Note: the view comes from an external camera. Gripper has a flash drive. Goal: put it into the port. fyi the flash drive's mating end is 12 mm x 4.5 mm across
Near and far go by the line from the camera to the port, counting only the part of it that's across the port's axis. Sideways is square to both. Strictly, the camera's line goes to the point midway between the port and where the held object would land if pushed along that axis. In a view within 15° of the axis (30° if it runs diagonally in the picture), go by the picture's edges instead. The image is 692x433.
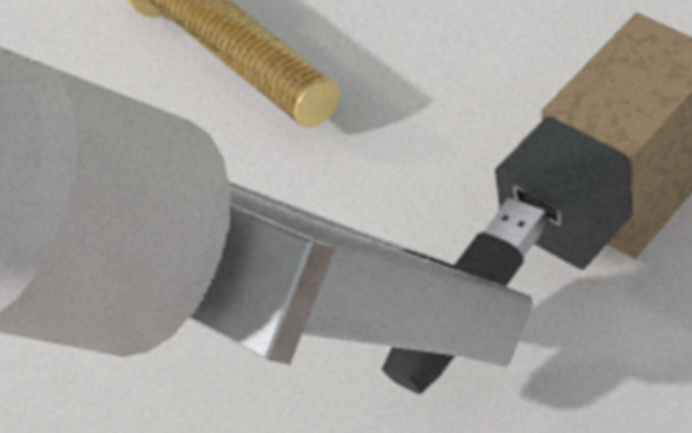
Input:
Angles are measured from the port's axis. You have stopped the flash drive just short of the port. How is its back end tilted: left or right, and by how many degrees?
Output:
Right, 6°
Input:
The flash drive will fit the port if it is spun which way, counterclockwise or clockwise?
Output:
clockwise
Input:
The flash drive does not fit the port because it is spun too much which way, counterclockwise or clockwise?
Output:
counterclockwise
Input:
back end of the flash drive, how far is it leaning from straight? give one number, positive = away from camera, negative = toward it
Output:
+8°
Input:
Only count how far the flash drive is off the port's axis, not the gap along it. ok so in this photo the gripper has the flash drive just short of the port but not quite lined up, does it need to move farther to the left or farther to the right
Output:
farther to the right
